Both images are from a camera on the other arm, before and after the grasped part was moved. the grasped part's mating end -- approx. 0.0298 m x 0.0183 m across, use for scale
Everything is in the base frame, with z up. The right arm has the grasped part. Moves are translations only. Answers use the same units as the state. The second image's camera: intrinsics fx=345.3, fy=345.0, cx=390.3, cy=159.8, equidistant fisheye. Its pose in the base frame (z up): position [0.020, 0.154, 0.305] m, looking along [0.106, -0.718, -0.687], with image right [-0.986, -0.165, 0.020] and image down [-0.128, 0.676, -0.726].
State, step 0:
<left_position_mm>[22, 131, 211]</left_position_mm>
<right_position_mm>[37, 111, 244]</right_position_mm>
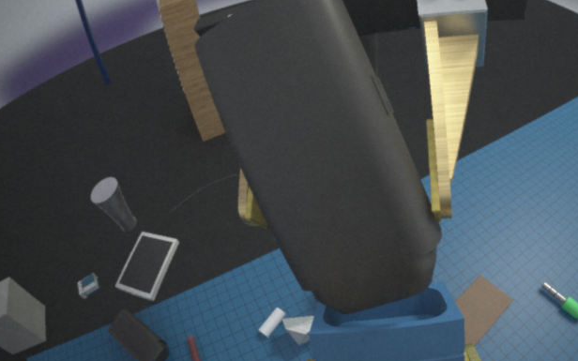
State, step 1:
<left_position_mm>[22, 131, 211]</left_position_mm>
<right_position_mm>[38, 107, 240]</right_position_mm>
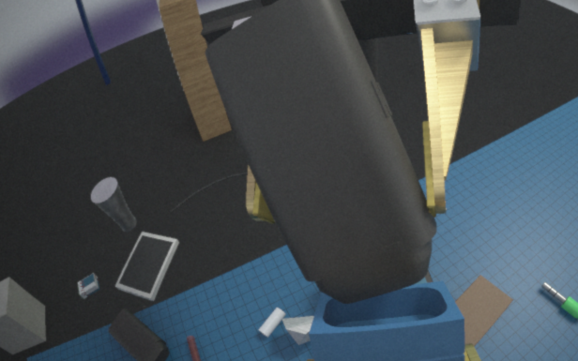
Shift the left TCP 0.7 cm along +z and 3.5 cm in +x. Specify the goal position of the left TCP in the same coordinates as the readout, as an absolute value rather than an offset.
[57, 131, 218]
